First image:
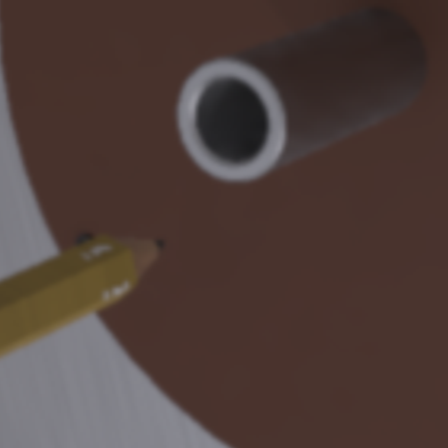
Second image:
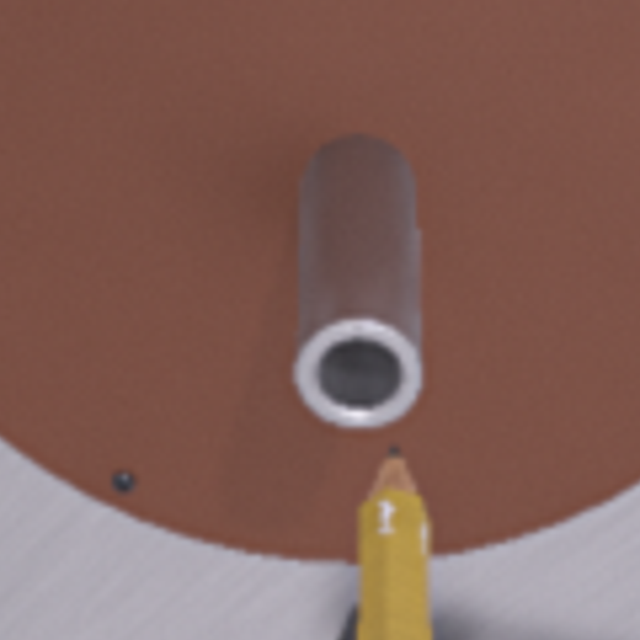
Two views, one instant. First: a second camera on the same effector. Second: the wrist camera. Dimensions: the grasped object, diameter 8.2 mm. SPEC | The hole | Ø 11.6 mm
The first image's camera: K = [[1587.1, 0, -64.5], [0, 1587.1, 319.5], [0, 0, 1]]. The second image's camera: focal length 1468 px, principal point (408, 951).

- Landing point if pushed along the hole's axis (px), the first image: (269, 192)
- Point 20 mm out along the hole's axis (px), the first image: (142, 155)
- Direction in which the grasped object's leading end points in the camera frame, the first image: [0.66, -0.30, 0.69]
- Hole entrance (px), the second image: (359, 378)
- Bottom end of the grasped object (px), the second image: (394, 449)
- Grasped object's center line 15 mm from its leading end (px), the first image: (90, 276)
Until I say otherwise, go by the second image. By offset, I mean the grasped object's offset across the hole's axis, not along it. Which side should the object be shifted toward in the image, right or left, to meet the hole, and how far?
Left, 4.3 mm
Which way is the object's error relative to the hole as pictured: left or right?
Right
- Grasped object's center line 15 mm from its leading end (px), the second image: (394, 540)
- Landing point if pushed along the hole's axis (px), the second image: (391, 311)
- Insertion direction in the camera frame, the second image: [-0.02, -0.87, 0.50]
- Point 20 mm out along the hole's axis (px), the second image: (359, 484)
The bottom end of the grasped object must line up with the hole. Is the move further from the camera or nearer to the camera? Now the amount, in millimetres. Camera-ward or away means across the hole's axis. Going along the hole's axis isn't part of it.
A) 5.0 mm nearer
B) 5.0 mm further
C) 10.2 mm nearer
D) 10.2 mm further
D
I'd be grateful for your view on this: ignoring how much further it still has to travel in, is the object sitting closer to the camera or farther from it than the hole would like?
closer
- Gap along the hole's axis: 25.2 mm
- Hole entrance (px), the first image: (228, 121)
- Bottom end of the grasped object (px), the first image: (162, 243)
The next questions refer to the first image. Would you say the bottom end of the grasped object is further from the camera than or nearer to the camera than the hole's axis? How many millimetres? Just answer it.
Nearer, 1.5 mm
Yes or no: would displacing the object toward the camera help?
No
